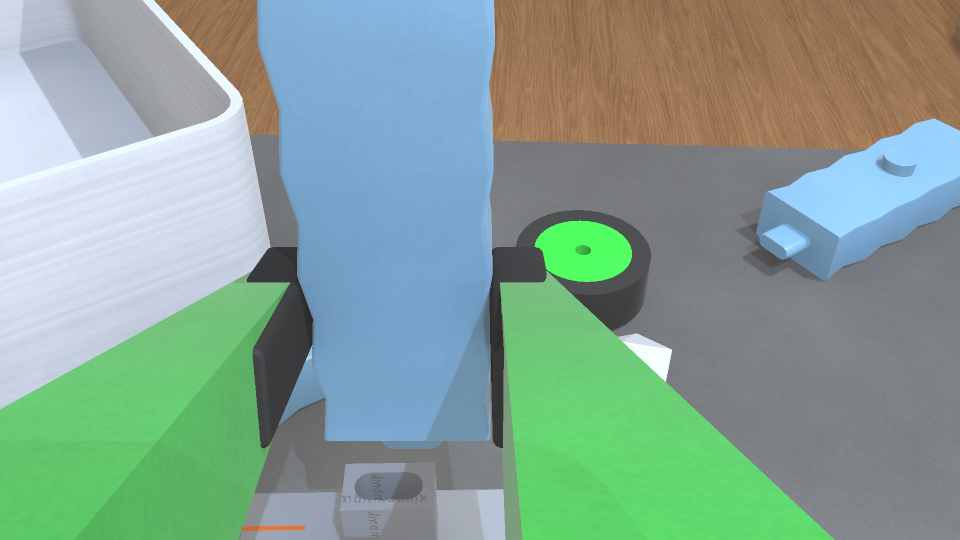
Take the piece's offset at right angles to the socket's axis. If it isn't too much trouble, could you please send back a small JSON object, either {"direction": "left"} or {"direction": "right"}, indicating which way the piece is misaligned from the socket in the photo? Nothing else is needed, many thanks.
{"direction": "right"}

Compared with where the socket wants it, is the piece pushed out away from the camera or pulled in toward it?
Pushed out
